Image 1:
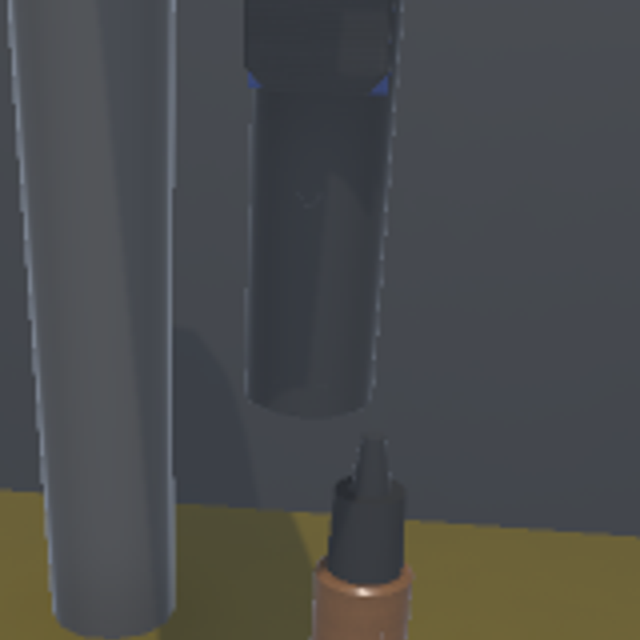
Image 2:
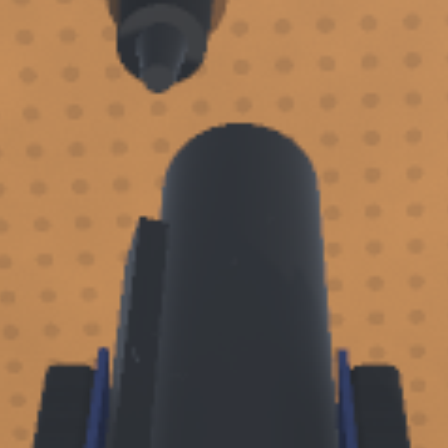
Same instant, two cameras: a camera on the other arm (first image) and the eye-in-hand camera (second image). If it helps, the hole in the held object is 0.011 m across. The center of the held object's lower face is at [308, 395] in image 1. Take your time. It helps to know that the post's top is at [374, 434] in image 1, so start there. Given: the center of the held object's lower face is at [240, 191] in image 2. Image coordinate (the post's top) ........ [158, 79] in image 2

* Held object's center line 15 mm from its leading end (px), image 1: [315, 259]
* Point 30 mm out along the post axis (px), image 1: [394, 172]
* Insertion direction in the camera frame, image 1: [-0.05, 0.87, 0.50]
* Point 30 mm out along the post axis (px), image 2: [139, 259]
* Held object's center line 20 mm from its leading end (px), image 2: [239, 321]
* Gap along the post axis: 7.2 mm
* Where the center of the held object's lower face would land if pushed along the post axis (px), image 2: [240, 151]
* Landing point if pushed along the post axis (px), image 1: [305, 455]
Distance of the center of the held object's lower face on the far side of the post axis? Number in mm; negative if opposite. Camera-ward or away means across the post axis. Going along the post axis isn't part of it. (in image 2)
+7.3
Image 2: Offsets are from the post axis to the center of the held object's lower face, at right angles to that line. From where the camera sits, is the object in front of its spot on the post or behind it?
behind
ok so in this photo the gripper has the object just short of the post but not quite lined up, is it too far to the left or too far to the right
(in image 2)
too far to the right
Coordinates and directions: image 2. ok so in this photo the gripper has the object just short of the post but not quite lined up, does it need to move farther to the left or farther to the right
farther to the left
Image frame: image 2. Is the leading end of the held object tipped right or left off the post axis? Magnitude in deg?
0 deg
